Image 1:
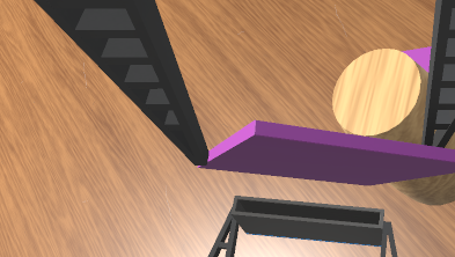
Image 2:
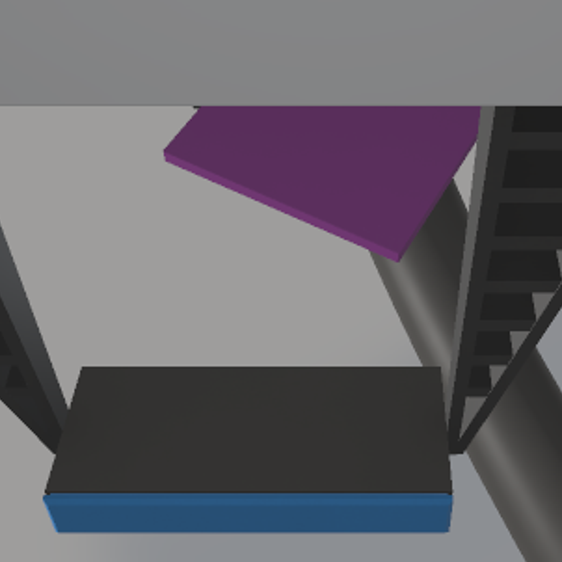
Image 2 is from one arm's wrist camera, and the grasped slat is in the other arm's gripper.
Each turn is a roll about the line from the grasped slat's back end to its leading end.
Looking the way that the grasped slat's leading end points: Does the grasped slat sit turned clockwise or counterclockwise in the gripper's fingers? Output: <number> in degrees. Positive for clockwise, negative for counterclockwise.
+4

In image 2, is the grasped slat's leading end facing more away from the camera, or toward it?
Toward

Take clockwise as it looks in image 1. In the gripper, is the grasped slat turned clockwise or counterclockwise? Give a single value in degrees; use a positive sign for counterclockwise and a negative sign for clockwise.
-4

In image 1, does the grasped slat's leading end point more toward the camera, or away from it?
Away
